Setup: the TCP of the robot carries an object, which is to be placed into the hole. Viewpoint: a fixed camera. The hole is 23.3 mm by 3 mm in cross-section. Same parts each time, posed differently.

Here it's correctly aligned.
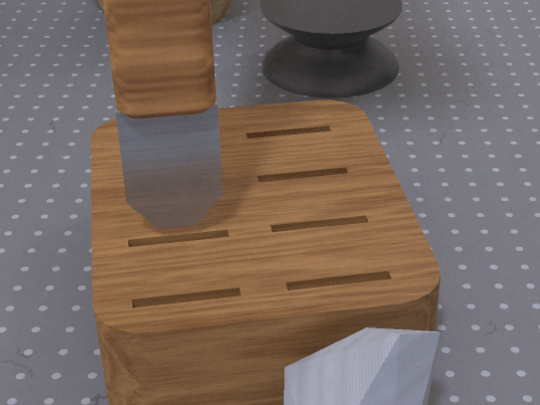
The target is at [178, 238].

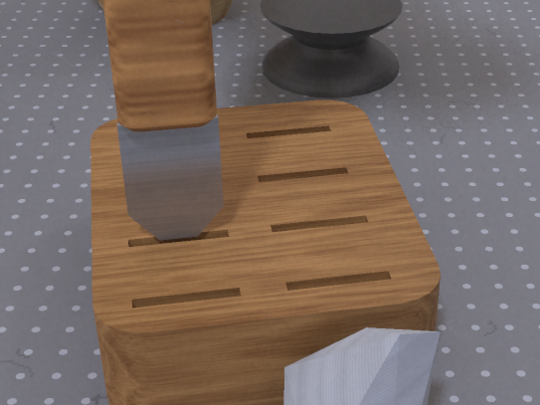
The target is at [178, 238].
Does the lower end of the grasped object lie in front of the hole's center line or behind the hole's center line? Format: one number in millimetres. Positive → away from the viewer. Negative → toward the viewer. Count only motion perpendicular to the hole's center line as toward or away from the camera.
0.0
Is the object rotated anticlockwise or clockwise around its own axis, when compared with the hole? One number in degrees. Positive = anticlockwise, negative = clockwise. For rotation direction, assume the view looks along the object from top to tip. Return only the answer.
0
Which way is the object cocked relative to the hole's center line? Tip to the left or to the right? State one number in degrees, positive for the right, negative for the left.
0
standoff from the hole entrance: 0.2 mm

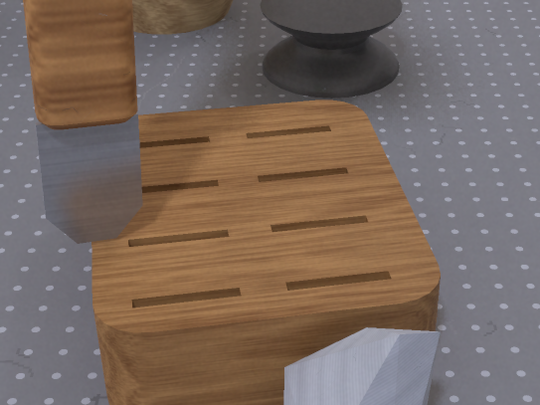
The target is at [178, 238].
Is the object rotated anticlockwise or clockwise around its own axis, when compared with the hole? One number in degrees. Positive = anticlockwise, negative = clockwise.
+9
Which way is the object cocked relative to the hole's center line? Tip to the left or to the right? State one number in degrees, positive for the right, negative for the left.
-3
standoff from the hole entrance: 1.3 mm

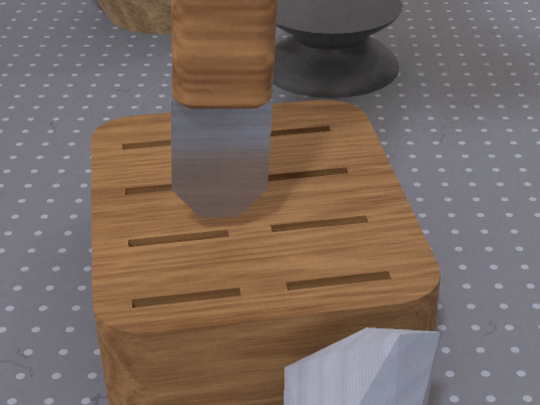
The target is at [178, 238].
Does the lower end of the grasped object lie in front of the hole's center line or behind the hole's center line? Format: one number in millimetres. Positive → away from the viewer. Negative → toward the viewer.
+0.6
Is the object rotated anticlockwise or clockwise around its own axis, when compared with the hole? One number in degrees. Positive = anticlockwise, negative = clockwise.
-2
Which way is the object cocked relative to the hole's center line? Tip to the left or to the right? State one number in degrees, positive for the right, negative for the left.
-4
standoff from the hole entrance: 4.9 mm

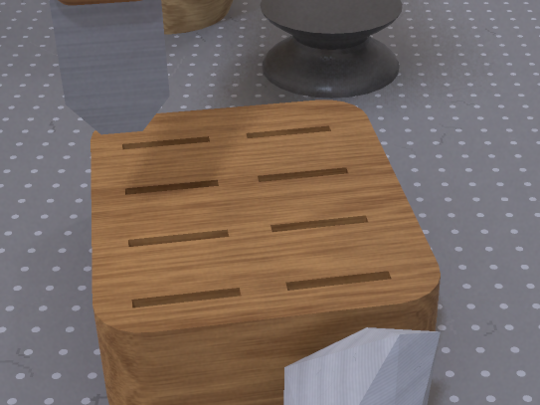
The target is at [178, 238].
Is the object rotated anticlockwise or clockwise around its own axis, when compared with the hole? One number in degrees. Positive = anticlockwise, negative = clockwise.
0
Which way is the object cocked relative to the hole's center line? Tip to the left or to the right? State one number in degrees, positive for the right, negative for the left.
0
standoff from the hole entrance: 29.1 mm

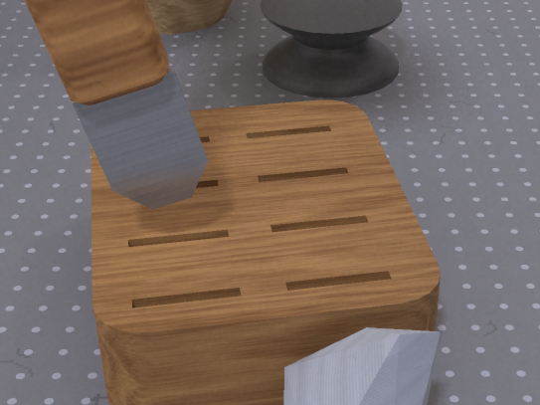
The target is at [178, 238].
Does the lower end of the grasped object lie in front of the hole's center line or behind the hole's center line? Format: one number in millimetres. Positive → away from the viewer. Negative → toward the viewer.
-4.9
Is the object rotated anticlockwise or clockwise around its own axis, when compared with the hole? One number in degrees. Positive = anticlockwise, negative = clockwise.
0
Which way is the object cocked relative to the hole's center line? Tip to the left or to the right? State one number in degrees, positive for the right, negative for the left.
+14
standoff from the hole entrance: 13.1 mm

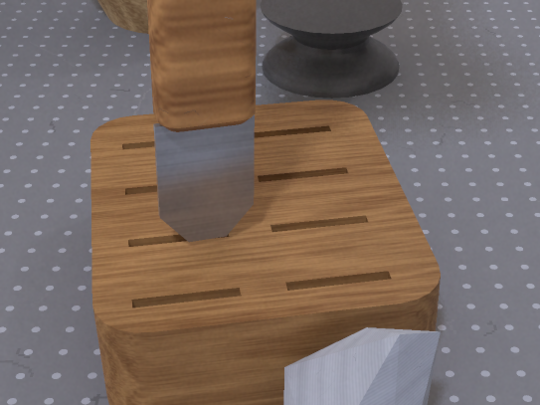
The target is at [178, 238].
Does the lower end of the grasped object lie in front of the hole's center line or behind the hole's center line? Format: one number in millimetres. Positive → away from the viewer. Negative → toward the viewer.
-3.4
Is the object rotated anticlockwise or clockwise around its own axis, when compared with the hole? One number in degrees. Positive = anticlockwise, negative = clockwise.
+9
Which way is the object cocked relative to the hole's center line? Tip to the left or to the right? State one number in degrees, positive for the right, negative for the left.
-2
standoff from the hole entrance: 1.7 mm
